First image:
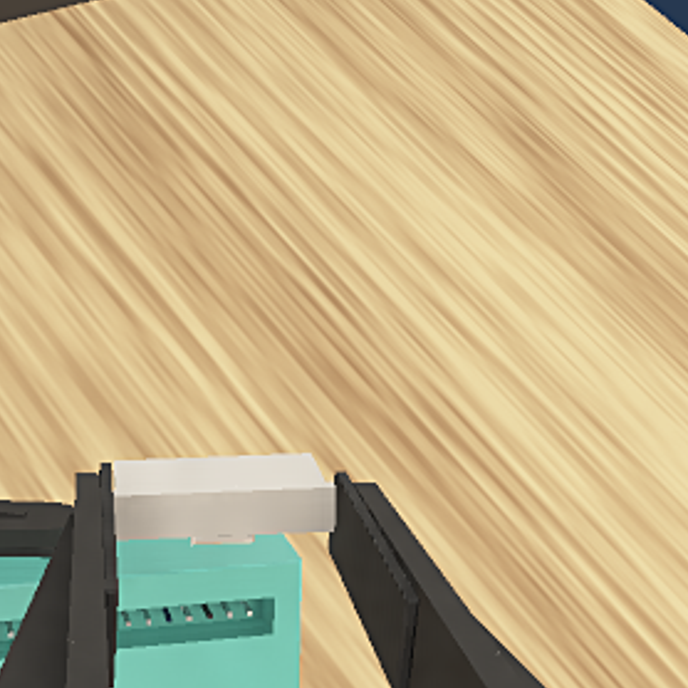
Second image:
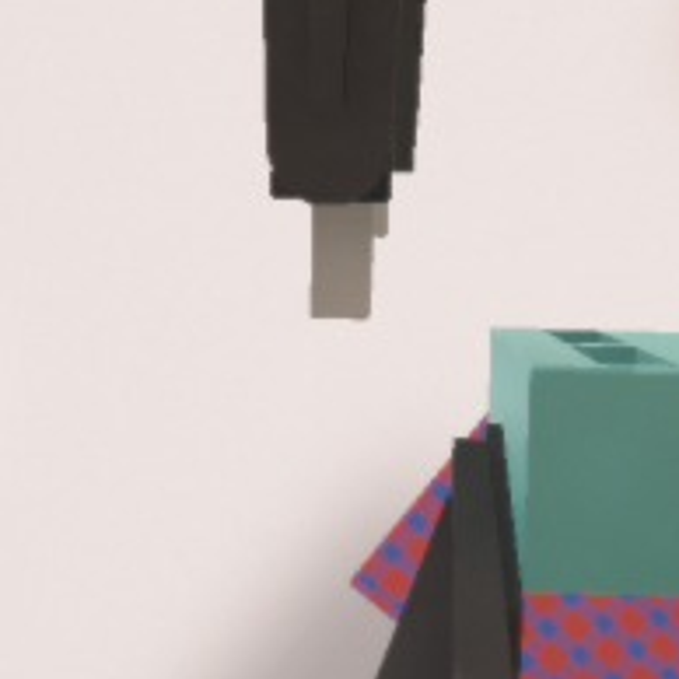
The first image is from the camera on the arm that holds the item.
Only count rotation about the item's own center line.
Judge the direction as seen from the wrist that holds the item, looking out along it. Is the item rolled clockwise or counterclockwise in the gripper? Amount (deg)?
4.5° counterclockwise
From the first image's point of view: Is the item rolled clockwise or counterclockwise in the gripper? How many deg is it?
4.5° counterclockwise
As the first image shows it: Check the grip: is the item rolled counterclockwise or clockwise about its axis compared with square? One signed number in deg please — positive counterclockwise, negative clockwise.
4.5
